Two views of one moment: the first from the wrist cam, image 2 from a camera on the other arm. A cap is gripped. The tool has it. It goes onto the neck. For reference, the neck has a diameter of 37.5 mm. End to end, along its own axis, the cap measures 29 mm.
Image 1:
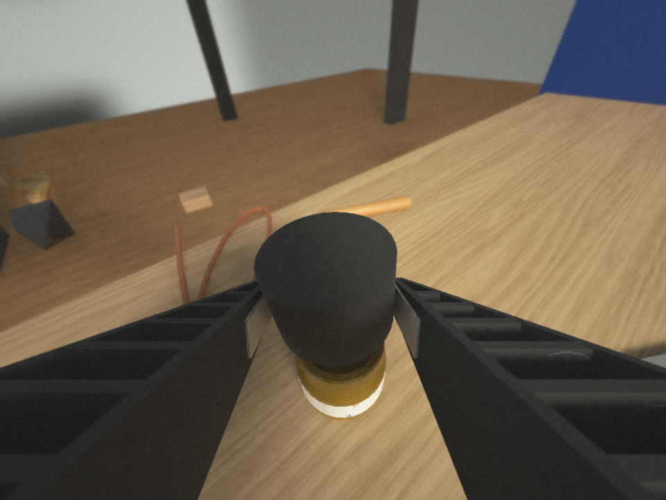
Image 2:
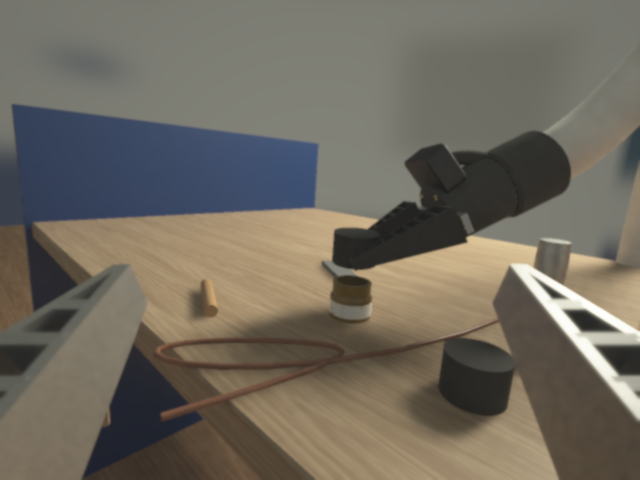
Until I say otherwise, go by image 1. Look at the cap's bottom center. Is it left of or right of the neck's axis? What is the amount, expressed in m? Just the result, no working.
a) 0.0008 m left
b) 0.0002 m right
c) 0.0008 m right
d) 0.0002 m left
a
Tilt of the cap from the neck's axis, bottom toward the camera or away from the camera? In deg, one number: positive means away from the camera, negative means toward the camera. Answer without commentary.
-1
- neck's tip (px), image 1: x=339, y=336
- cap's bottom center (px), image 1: x=335, y=310
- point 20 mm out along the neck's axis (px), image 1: x=337, y=307
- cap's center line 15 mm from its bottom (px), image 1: x=330, y=283
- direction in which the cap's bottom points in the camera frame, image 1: [0.11, 0.75, 0.65]
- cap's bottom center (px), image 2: x=354, y=262
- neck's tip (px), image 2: x=352, y=280
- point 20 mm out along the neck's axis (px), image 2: x=354, y=260
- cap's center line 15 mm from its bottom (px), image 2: x=355, y=247
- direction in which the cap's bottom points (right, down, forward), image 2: [-0.06, 0.96, 0.26]
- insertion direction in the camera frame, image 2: [-0.06, 0.98, 0.20]
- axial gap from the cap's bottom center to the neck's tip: 0.0185 m
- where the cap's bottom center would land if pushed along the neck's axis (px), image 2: x=352, y=280
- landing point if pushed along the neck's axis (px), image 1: x=337, y=336
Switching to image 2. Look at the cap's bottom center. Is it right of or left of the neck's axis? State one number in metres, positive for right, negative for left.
0.0001
